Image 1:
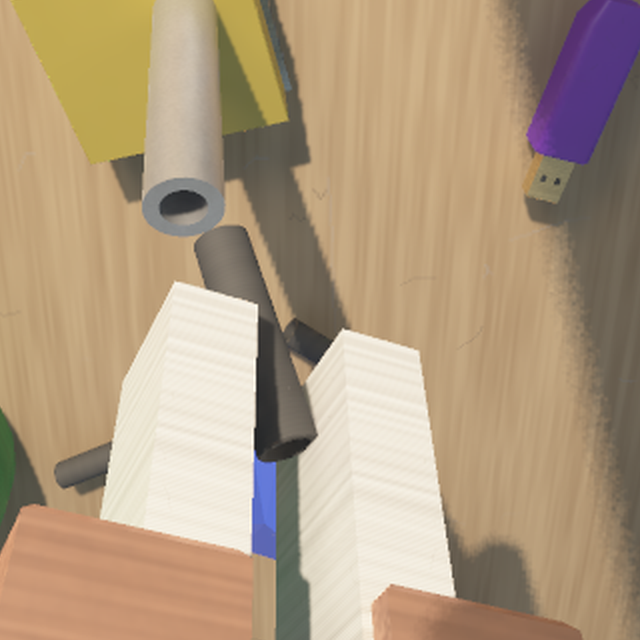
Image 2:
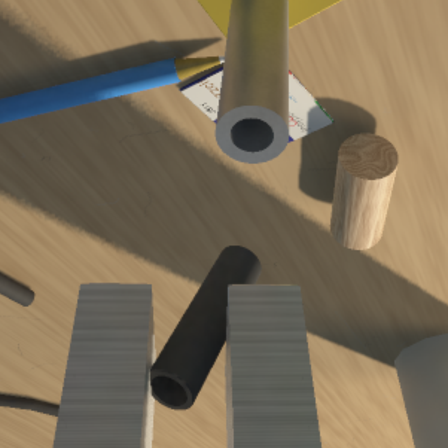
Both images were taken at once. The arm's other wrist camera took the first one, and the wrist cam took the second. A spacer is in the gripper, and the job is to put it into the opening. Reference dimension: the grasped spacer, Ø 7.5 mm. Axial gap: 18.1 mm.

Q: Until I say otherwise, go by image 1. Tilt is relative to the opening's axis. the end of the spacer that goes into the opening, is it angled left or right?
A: left

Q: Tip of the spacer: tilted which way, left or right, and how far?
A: 14.4° to the left

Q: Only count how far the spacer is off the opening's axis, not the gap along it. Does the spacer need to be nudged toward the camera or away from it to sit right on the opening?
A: Away from it

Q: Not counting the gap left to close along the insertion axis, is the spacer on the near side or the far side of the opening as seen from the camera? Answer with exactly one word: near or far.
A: near

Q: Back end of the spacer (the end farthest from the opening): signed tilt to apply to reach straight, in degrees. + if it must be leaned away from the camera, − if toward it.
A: -12.4°

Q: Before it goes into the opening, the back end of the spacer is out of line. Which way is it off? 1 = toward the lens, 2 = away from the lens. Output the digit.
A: 2
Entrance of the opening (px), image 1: (183, 207)
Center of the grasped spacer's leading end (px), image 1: (220, 240)
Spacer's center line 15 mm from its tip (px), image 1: (254, 343)
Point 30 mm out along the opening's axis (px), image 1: (182, 373)
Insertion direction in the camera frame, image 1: [-0.07, -0.61, 0.79]
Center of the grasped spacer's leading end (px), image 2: (240, 263)
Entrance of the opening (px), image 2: (251, 135)
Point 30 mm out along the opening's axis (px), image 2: (244, 264)
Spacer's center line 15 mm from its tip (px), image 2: (206, 324)
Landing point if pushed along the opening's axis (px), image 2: (245, 190)
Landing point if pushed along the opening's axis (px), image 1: (217, 149)
